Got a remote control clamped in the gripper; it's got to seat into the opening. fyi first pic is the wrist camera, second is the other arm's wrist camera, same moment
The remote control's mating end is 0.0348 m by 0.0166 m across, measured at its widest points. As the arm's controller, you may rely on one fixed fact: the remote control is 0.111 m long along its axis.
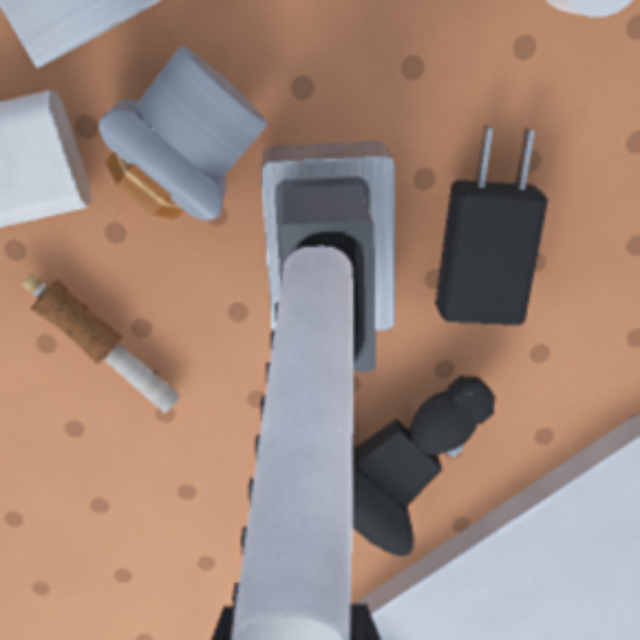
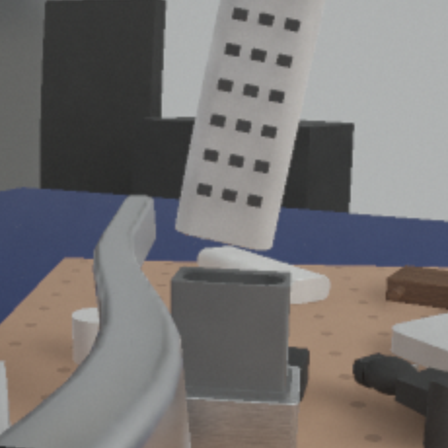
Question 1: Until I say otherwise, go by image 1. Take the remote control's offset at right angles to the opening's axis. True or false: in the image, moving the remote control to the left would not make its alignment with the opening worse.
False
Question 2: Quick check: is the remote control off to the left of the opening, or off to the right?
It's off to the left.
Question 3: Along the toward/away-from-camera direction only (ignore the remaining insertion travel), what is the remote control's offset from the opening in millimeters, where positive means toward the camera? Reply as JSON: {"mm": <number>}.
{"mm": 4}
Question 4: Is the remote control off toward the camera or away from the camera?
toward the camera
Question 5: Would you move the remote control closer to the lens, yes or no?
No
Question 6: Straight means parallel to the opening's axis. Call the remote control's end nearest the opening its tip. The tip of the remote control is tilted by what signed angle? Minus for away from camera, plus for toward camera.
+9°
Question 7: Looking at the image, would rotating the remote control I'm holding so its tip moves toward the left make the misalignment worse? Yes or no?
No
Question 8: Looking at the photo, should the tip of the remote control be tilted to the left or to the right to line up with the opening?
To the left.
